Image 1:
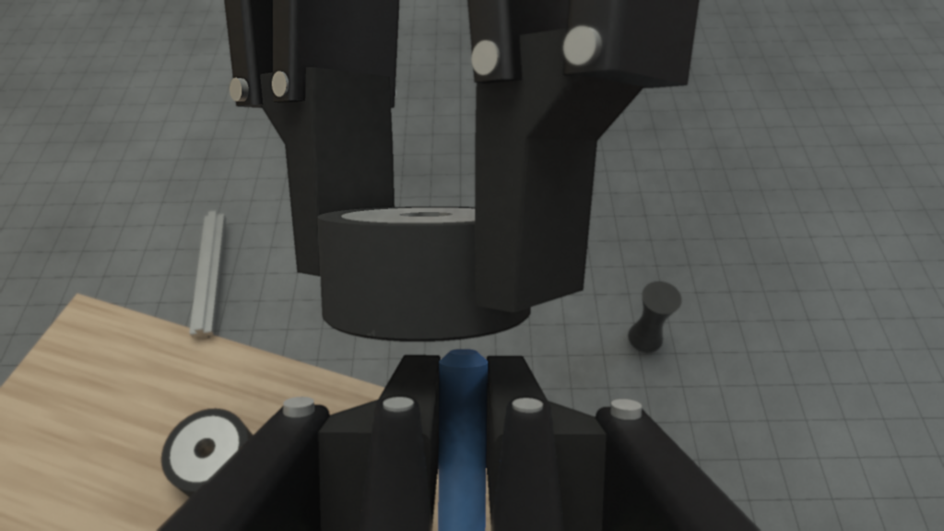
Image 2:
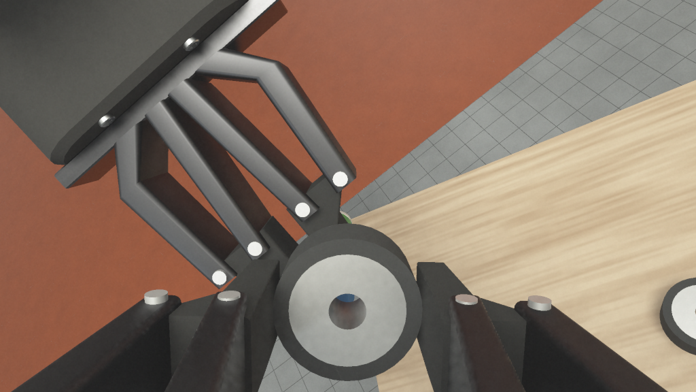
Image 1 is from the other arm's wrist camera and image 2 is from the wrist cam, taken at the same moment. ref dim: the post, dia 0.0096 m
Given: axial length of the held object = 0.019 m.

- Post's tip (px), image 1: (463, 351)
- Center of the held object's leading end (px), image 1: (427, 314)
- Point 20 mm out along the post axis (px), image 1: (464, 250)
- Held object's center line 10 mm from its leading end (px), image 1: (426, 261)
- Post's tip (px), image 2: (339, 299)
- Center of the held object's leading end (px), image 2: (347, 286)
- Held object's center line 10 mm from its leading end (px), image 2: (347, 299)
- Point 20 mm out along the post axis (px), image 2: (341, 330)
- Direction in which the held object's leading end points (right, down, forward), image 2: [0.01, -0.16, 0.99]
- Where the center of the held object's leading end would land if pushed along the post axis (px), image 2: (347, 275)
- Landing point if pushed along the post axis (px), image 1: (427, 356)
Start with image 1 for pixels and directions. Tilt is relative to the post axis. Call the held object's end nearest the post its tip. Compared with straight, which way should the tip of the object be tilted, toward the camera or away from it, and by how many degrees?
Toward the camera, 5°
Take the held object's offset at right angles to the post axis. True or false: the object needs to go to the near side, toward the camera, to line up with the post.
False
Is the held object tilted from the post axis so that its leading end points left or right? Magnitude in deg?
1 degree right
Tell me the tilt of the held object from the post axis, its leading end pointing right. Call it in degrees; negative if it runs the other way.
+1
